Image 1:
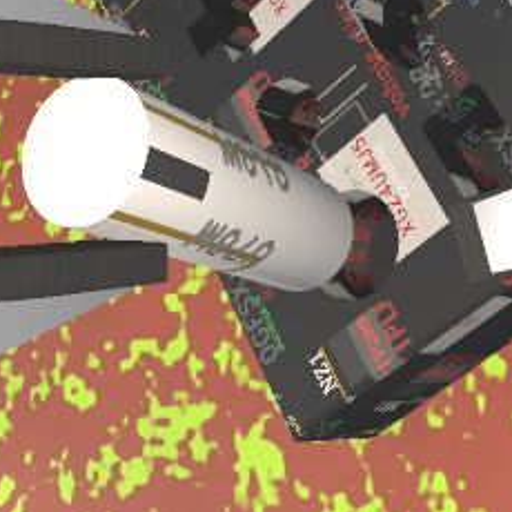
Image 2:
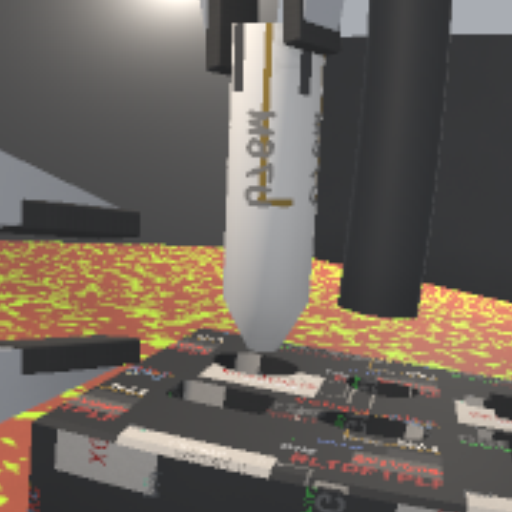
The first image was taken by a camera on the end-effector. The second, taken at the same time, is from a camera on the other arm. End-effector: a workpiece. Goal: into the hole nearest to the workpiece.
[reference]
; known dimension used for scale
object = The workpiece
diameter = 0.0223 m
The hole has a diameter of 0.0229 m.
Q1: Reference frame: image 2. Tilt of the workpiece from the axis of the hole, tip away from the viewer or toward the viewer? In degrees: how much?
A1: Away, 9°
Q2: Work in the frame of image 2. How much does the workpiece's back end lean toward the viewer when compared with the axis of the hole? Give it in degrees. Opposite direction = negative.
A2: 9
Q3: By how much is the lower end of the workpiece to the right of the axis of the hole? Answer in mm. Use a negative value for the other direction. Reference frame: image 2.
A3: 1.1
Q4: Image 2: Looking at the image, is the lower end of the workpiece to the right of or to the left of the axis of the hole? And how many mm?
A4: Right, 1.1 mm
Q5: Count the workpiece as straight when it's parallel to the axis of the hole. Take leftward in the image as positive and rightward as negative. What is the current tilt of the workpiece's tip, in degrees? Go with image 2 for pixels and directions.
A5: -4°
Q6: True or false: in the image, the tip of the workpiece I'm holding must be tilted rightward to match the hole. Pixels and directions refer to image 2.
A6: False
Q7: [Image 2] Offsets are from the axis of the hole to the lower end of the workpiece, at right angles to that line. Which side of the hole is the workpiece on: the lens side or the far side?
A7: the far side
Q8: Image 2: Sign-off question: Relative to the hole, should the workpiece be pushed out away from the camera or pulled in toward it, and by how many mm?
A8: In toward the camera, 1.9 mm
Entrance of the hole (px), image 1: [351, 244]
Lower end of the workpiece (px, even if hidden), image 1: [329, 245]
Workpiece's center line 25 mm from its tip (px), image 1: [272, 222]
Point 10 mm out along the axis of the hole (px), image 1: [323, 239]
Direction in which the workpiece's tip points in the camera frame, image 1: [0.47, 0.25, 0.84]
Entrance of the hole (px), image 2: [256, 364]
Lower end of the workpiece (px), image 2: [262, 345]
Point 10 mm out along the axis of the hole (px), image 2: [261, 327]
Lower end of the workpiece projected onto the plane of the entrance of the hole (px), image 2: [260, 362]
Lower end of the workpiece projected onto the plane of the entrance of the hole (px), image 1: [342, 247]
